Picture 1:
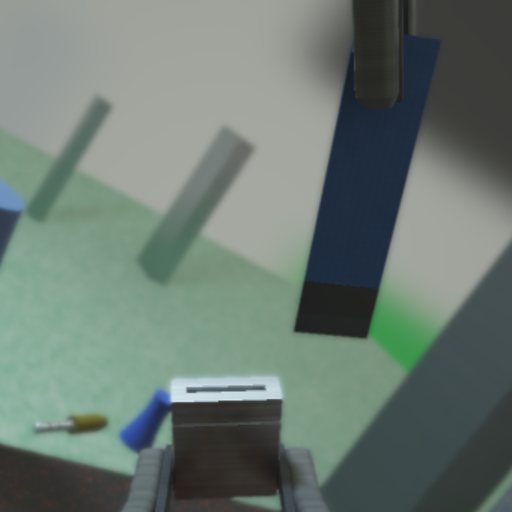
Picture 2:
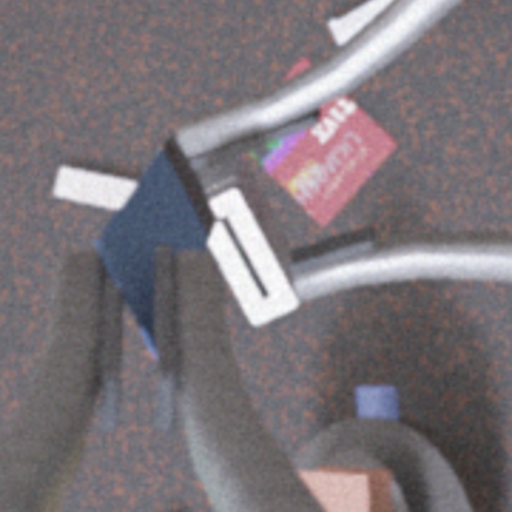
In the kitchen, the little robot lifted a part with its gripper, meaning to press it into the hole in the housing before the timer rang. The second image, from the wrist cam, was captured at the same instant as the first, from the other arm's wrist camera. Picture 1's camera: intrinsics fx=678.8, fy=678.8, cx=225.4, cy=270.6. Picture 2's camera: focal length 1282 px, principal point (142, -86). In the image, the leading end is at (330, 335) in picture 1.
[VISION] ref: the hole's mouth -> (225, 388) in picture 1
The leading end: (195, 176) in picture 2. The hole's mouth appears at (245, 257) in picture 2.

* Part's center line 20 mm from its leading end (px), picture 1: (354, 230)
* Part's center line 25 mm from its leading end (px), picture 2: (168, 226)
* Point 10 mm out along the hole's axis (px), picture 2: (246, 286)
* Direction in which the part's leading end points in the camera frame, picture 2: [0.18, -0.05, 0.98]
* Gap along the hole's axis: 12 mm
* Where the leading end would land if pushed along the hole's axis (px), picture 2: (197, 148)
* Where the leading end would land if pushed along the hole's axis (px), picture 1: (325, 390)
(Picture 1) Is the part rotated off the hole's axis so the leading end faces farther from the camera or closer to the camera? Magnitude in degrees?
4° closer
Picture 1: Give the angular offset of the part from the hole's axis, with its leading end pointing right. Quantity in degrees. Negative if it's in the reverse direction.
-8
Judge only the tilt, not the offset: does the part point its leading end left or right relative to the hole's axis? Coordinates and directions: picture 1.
Left
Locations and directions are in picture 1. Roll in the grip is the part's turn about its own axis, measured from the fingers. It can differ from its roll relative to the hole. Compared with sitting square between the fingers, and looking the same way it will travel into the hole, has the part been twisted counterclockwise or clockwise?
counterclockwise
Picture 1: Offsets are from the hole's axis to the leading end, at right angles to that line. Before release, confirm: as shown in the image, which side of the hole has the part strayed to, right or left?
Right
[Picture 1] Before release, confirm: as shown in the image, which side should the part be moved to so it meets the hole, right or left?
Left
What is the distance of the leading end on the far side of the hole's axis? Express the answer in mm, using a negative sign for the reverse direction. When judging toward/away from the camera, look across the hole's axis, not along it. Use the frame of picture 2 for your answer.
-17
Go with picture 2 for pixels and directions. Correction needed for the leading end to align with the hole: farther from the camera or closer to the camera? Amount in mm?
17 mm farther
